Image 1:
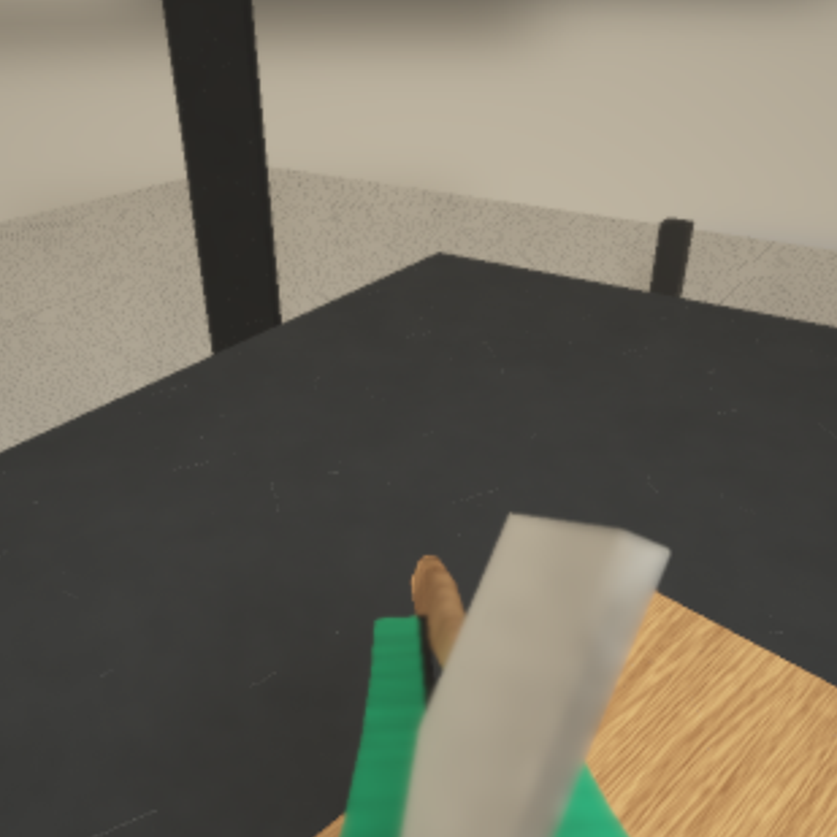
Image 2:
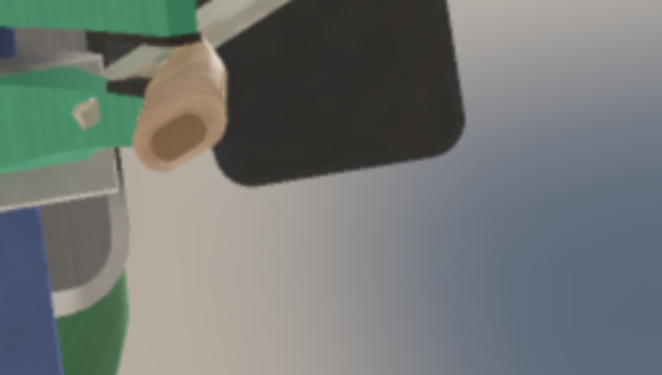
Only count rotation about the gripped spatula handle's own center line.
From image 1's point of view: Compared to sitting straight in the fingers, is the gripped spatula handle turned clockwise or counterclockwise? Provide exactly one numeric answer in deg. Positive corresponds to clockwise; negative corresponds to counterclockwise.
26
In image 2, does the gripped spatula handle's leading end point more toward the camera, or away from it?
toward
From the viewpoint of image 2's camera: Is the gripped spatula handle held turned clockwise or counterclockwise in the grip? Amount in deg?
counterclockwise, 26°
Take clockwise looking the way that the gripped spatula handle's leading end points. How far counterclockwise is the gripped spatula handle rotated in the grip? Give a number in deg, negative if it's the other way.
-26
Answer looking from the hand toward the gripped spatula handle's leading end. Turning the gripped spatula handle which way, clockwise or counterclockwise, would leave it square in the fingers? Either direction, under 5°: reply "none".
counterclockwise
